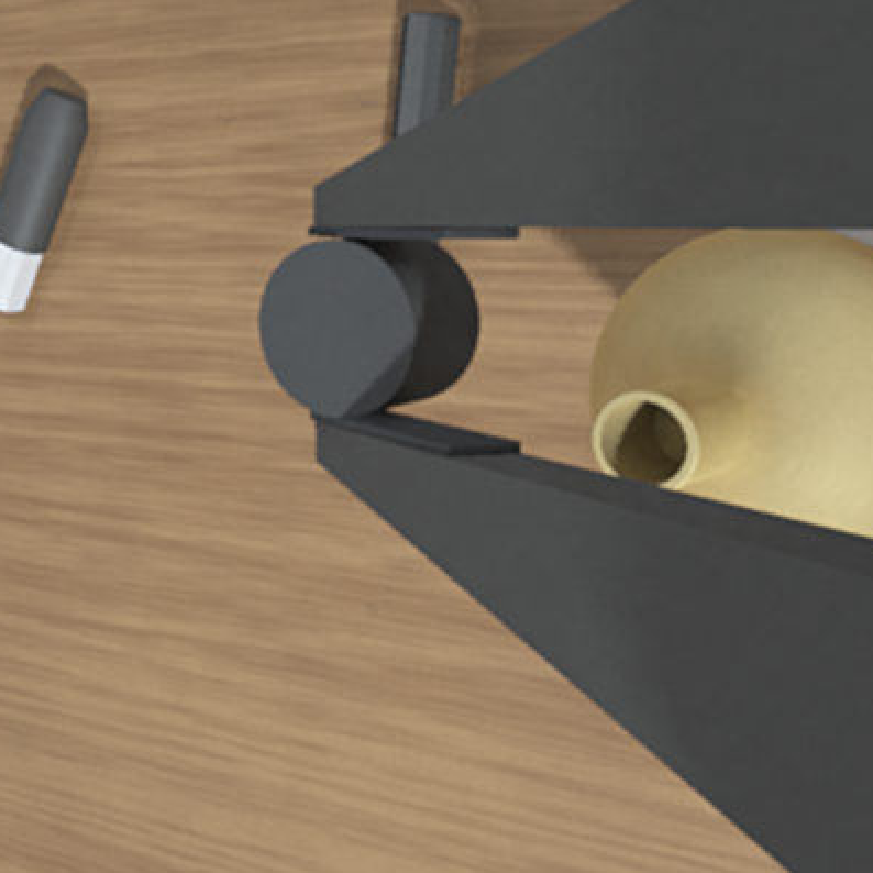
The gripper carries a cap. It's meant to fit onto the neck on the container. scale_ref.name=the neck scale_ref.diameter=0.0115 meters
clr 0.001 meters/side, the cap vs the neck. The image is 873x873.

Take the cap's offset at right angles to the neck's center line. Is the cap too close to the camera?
No.

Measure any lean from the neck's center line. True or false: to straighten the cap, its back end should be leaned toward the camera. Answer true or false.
true

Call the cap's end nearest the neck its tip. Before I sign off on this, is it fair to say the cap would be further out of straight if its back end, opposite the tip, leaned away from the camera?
Yes
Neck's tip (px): [643, 443]
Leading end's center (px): [403, 317]
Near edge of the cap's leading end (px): [478, 299]
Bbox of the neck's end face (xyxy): [590, 390, 698, 496]
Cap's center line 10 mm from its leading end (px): [350, 326]
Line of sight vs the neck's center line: 20°
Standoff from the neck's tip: 32.0 mm
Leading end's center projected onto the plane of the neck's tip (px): [531, 303]
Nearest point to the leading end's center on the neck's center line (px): [525, 479]
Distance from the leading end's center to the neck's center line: 19.4 mm
